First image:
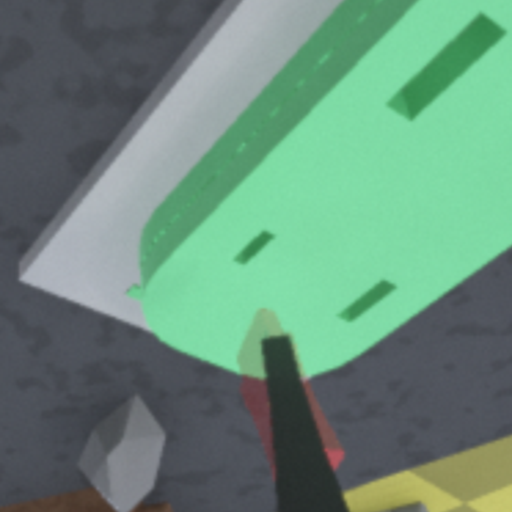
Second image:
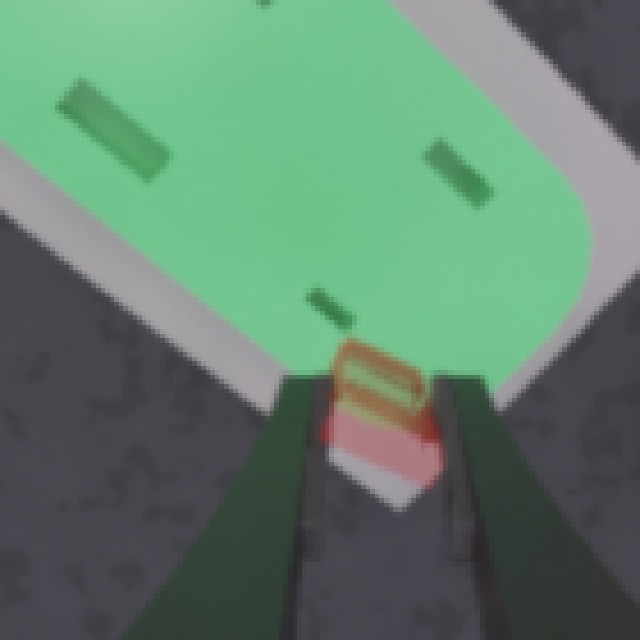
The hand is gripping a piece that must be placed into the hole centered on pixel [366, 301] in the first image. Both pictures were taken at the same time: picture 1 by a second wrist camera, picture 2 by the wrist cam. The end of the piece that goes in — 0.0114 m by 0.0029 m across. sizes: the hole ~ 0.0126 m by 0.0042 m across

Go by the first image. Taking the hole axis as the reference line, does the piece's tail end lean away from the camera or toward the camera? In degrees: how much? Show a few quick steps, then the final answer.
Tip at (254, 333)
10 mm back along its center line: (269, 371)
If it were straight, that would be at (260, 380)
The difference has a component of 5.9 px toward the camera
At about 3.44 px/mm, that's 5.9 / 3.44 = 1.7 mm
Its tail end leans asin(1.7 / 10) = 10° that way, so its tip points away from the camera
So: 10° toward
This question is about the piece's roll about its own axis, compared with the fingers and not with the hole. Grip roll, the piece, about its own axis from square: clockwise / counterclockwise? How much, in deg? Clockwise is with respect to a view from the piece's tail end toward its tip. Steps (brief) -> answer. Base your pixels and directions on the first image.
Across its tip, its midline runs from (246, 332) to (261, 334)
Square in the fingers, that would run from (246, 335) to (262, 331)
So it's rolled about 26° clockwise
So: 26° clockwise
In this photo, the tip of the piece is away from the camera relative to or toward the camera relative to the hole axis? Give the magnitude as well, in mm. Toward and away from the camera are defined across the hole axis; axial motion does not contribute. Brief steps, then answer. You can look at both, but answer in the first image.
The first image: tip at (254, 333), hole at (366, 301)
The second image: tip at (380, 359), hole at (459, 174)
Let g be the gap along the axis, d the offset away from the first image's camera, and s the offset to the right in the first image
s ≈ -20.7 mm
In the first image it looks 0.7 mm out along the axis: 0.79 g + 0.61 d + 0.04 s = 0.7
In the second image it looks 26.7 mm across the axis (down is positive): -0.74 d - 0.68 s = 26.7
Solving: g = 15.1 mm, d = -17.1 mm
So: 17.1 mm toward
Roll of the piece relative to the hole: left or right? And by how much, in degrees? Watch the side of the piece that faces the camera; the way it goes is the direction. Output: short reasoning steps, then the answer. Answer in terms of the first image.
Across its tip, its midline runs from (246, 332) to (261, 334)
Matched to the hole, that would run from (248, 330) to (260, 336)
So it's rolled about 17° left
So: 17° left
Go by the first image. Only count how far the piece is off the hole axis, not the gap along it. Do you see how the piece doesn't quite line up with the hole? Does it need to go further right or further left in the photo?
It needs to go further right.
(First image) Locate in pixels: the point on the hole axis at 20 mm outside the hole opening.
(385, 387)
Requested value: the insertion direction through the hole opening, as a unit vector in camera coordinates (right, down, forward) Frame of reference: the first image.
[-0.04, -0.86, 0.51]
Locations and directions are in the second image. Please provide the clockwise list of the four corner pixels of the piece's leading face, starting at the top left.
(350, 334), (418, 367), (409, 384), (341, 352)
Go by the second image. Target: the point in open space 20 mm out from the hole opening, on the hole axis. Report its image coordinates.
(500, 211)
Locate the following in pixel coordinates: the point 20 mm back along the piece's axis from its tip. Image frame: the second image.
(382, 404)
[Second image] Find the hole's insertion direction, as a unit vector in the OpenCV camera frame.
[-0.19, -0.37, 0.91]
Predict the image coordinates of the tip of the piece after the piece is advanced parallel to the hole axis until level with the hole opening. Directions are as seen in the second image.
(360, 319)
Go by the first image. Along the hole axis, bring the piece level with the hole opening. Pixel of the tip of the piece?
(245, 266)
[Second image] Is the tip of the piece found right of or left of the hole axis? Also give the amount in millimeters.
15.2 mm left
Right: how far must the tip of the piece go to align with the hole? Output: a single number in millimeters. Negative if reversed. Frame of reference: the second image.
15.2
